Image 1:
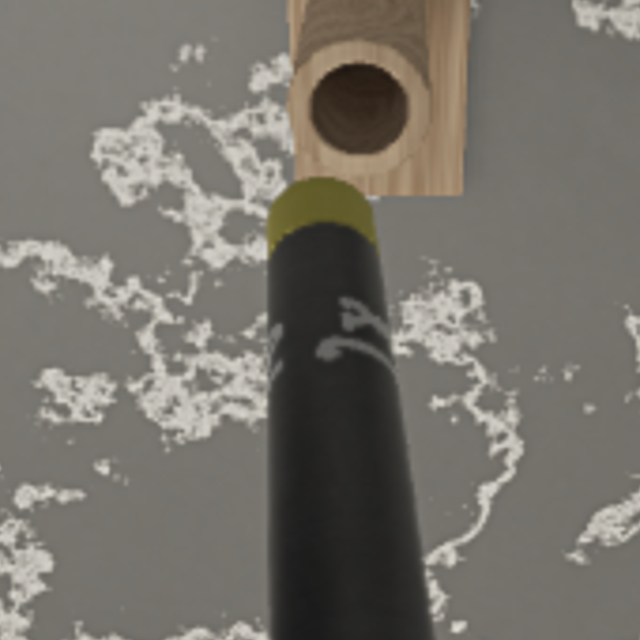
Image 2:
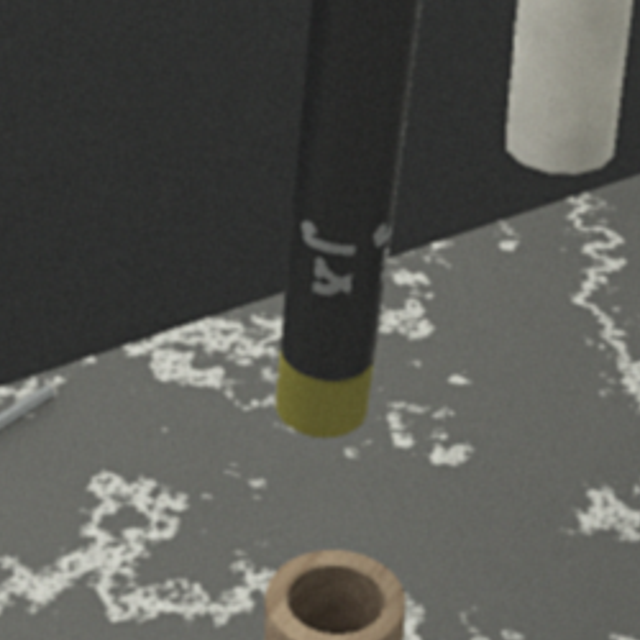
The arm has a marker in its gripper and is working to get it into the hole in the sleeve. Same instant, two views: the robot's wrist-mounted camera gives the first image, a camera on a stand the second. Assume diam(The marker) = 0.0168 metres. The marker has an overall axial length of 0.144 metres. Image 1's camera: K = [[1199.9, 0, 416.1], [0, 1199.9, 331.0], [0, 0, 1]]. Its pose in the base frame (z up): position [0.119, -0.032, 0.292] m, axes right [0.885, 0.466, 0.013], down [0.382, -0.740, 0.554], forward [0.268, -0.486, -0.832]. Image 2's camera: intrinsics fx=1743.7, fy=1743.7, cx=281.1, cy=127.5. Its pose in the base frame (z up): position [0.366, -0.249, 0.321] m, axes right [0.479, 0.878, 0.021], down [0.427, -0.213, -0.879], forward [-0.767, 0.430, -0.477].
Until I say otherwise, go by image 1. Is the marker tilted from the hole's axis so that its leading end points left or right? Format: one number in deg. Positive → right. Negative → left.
-5
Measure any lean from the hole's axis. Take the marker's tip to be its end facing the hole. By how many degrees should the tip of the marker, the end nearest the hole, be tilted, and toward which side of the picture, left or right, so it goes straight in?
5° to the right
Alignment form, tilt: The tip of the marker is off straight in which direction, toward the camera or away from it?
The tip is off straight by 2° toward the camera.
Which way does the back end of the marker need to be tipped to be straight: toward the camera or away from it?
The back end needs to be tipped toward the camera.
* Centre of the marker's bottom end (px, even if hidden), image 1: (320, 220)
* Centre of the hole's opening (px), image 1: (359, 111)
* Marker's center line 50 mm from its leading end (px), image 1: (336, 430)
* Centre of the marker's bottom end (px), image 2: (321, 409)
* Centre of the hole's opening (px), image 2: (335, 597)
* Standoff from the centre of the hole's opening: 42.6 mm
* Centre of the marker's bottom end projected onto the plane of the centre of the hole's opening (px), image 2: (314, 587)
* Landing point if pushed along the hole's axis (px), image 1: (332, 111)
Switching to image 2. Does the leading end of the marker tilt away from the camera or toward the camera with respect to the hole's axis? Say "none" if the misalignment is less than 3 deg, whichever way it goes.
Away
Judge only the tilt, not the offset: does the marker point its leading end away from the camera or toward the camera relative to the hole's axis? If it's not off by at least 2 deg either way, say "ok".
Away
